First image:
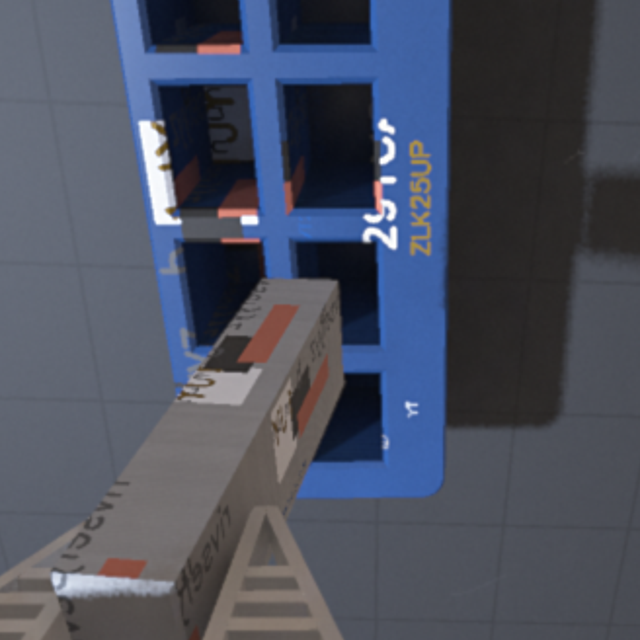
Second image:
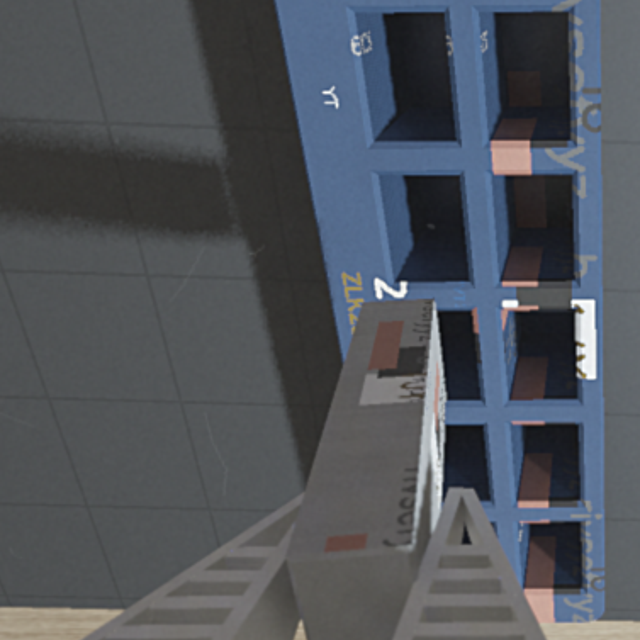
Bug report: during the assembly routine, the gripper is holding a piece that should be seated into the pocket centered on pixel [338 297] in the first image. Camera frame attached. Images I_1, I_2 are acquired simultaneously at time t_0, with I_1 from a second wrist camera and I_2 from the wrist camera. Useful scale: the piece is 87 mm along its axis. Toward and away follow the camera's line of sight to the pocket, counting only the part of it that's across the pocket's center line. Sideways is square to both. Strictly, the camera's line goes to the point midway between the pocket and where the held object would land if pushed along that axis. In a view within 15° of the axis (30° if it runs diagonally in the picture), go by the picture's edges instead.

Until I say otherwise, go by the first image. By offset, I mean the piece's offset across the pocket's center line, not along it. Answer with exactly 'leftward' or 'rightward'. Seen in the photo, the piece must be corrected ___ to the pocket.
rightward
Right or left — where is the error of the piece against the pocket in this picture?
Left
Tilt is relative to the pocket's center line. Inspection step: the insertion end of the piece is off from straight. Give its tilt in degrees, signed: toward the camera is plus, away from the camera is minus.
4°
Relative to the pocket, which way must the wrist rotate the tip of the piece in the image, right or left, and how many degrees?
Left, 7 degrees
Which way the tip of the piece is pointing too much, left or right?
It points too much to the right.
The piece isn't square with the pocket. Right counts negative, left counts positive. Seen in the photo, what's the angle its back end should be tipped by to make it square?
-7°
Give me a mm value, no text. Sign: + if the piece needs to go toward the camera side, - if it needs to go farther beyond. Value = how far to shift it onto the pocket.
-9
